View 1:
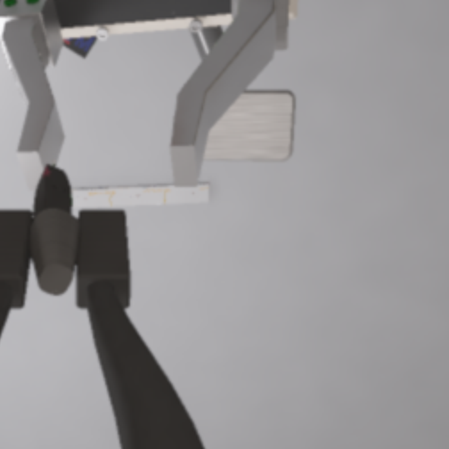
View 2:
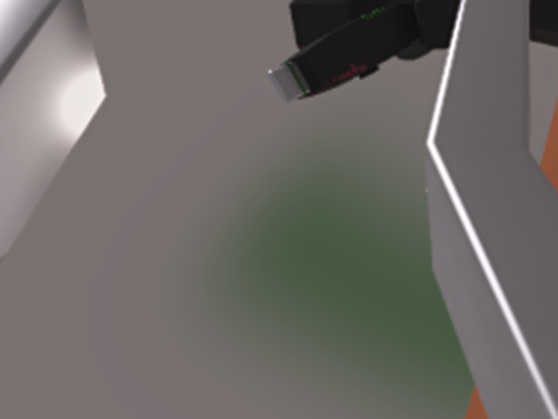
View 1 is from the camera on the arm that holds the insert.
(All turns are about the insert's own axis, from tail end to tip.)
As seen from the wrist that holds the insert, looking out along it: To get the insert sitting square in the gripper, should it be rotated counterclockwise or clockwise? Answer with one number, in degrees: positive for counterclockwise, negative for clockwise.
25

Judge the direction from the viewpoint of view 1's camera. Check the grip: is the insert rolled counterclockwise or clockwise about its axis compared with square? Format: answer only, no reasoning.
clockwise

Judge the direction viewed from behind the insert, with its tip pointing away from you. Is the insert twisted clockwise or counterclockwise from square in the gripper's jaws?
clockwise

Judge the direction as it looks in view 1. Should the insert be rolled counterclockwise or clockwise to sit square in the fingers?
counterclockwise
